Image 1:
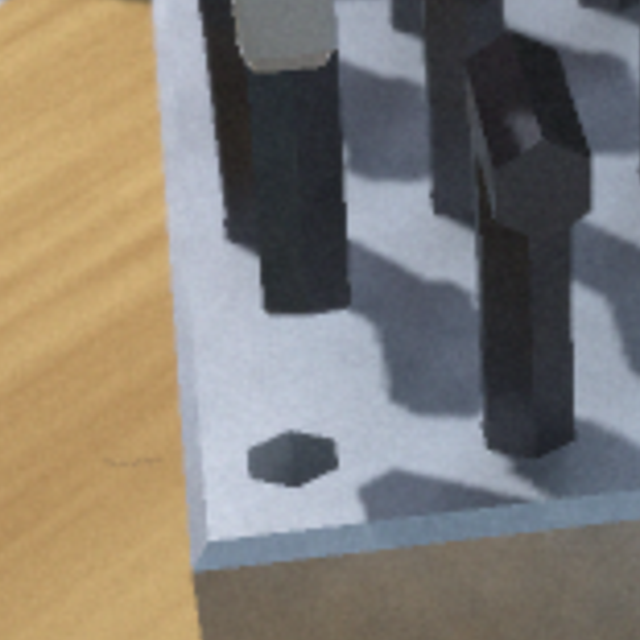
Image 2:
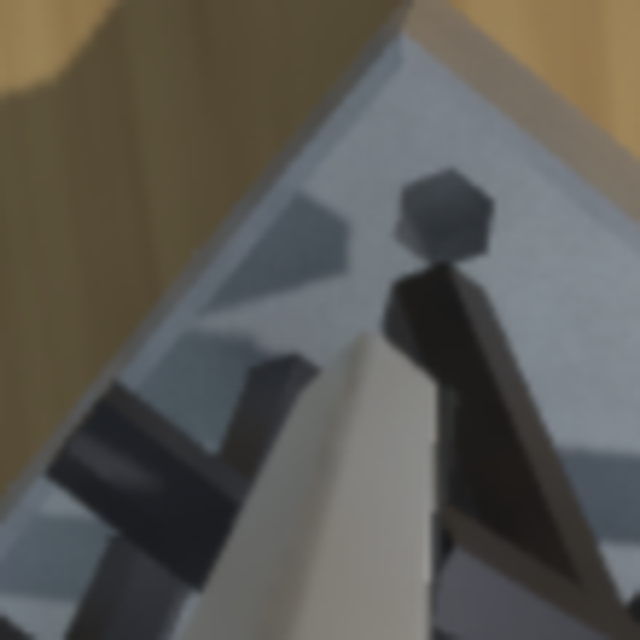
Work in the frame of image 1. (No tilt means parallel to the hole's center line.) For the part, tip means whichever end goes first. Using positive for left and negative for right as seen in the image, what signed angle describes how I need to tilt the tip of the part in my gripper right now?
-2°
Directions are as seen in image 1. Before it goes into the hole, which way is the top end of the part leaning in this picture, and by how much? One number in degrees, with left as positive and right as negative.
-2°
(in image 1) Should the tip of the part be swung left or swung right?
It should be swung right.
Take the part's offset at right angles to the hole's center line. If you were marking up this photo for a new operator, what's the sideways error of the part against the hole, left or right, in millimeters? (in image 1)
Right, 2.5 mm
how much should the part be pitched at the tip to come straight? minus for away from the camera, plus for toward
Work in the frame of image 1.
-21°
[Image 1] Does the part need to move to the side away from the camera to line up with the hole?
No
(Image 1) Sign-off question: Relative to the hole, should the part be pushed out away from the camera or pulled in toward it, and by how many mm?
In toward the camera, 1.5 mm
